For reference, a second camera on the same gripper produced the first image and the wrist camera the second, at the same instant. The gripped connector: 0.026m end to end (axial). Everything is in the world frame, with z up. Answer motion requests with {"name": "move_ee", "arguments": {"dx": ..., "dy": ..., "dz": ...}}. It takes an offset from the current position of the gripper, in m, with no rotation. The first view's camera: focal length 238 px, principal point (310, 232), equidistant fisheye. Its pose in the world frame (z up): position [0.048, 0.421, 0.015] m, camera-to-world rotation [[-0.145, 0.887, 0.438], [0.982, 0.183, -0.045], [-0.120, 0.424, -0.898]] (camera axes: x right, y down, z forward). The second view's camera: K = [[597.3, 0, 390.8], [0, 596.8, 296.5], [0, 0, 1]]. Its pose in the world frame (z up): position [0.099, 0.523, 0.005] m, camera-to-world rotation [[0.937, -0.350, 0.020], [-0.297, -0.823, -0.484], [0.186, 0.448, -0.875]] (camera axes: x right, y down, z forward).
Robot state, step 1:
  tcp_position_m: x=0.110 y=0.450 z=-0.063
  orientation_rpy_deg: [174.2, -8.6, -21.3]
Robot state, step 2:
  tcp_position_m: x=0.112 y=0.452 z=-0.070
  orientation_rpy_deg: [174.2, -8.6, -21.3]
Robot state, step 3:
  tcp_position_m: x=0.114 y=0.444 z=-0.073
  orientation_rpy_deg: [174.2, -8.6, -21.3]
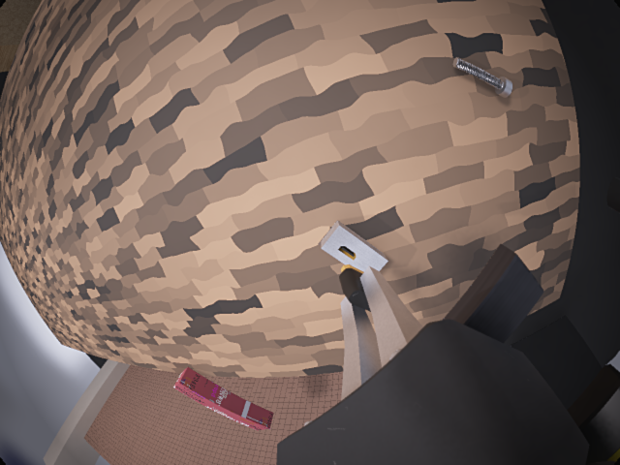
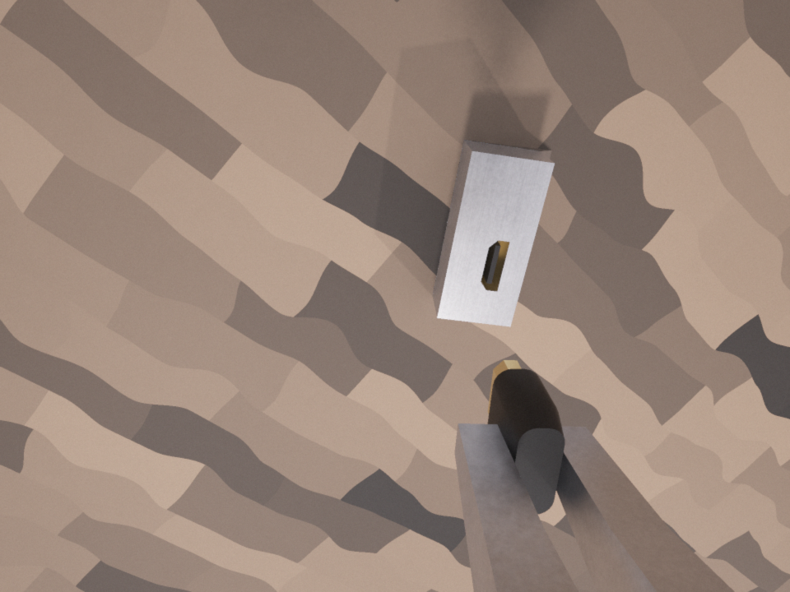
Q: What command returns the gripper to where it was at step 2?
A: {"name": "move_ee", "arguments": {"dx": -0.002, "dy": 0.008, "dz": 0.003}}

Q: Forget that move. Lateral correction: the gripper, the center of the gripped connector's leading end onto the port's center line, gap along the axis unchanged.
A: {"name": "move_ee", "arguments": {"dx": 0.009, "dy": 0.004, "dz": 0.001}}

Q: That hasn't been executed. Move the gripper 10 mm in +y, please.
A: {"name": "move_ee", "arguments": {"dx": 0.000, "dy": 0.010, "dz": 0.000}}
